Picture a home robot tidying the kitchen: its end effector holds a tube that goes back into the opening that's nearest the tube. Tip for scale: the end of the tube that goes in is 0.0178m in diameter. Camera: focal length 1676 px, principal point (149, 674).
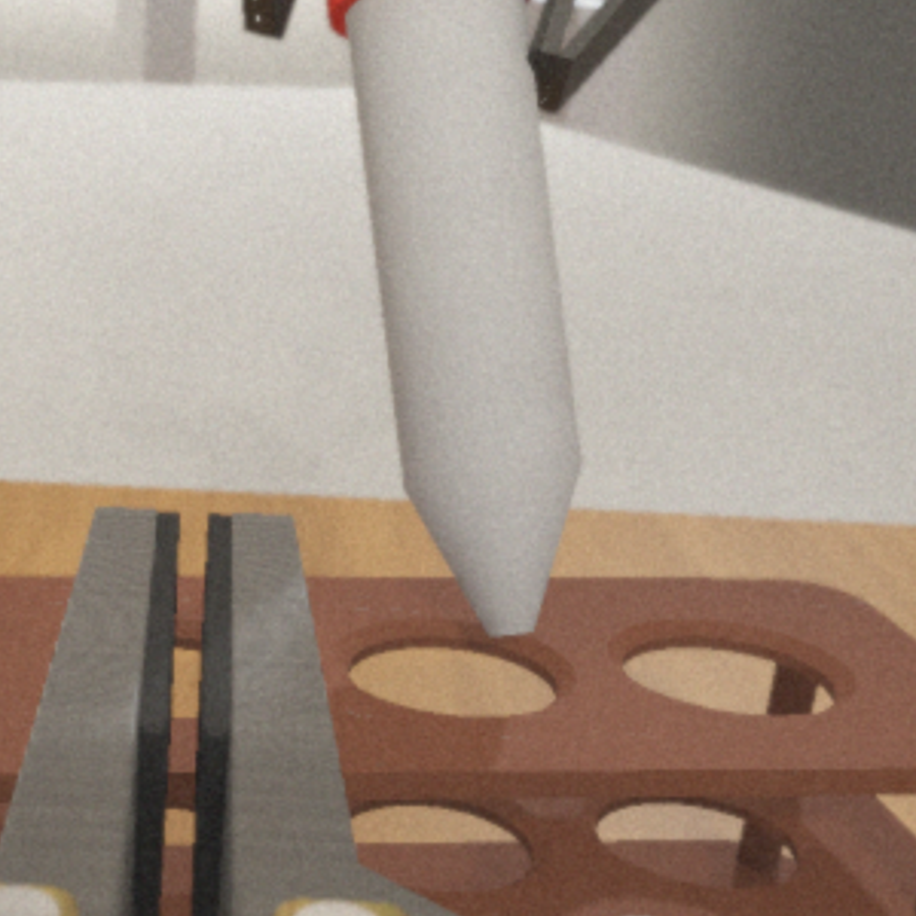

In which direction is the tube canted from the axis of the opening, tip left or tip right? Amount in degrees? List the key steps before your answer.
Tip at (511, 634)
50 mm back along its center line: (450, 142)
If it were straight, that would be at (579, 117)
The difference has a component of 128.9 px left
At about 10.69 px/mm, that's 128.9 / 10.69 = 12.1 mm
Its back end leans asin(12.1 / 50) = 14° that way, so its tip points right
Final answer: Right, 14 degrees

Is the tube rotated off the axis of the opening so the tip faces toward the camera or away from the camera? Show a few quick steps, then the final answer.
If it were straight, the tube would be seen about 68° from end-on
It's seen about 89° from end-on
Its back end leans 89 - 68 = 21° away from the camera, so its tip points toward the camera
Final answer: Toward

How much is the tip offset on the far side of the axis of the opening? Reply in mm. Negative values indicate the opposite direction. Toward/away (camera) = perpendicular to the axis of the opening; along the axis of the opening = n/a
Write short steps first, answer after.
Tip at (511, 634), opening at (453, 664)
Gap along the axis ≈ 2.3 mm
Pushed straight in, it lands at (508, 655)
Its miss has a component of 15.3 px away from the camera
Scale that way ≈ 3.81 px/mm
Offset = 15.3 / 3.81 = 4.0 mm
Final answer: 4.0

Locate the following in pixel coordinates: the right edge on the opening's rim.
(559, 677)

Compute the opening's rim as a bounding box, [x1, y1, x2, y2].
[349, 624, 559, 708]

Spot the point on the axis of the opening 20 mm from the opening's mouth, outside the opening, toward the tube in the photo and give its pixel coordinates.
(476, 472)

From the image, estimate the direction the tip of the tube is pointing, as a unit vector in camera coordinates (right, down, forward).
[0.13, 0.99, 0.02]

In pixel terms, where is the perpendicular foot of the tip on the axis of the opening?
(456, 642)

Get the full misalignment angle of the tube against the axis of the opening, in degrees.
25 degrees
